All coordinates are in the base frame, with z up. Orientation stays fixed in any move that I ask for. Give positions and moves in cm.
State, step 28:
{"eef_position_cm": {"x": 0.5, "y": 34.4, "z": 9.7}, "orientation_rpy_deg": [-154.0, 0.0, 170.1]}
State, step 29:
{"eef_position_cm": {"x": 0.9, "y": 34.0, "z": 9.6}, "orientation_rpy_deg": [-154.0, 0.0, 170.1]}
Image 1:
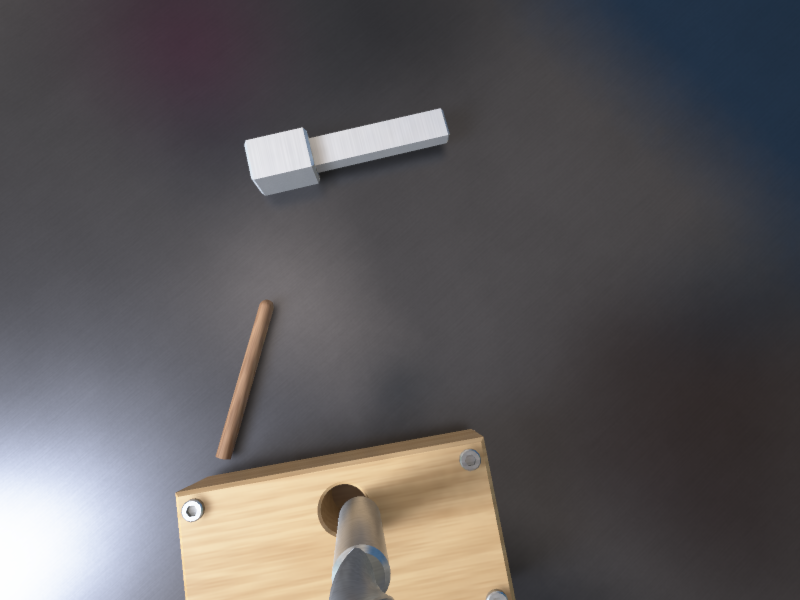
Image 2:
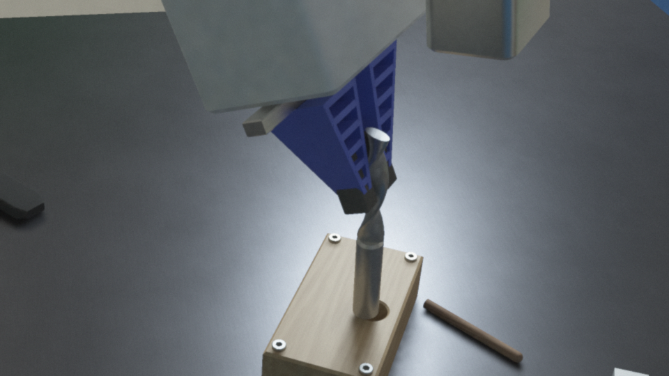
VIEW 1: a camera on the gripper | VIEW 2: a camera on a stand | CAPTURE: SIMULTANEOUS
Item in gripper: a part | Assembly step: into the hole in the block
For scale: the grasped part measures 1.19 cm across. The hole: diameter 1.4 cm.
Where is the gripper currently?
{"x": 0.9, "y": 34.0, "z": 9.6}

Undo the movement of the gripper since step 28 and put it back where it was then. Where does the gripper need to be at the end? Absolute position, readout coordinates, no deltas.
{"x": 0.5, "y": 34.4, "z": 9.7}

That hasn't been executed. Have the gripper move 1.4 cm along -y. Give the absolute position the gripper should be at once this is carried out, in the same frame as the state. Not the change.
{"x": 0.9, "y": 32.6, "z": 9.6}
